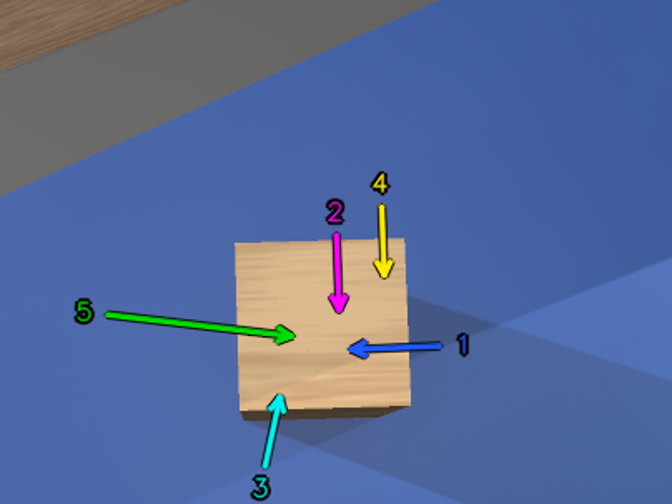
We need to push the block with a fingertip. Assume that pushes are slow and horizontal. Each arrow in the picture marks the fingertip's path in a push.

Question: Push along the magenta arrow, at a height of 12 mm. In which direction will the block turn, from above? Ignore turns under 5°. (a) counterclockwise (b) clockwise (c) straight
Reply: b

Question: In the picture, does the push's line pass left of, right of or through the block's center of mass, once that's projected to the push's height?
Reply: Right of it

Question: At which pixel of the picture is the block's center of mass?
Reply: (315, 339)

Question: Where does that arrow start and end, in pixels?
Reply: From (336, 235) to (339, 310)
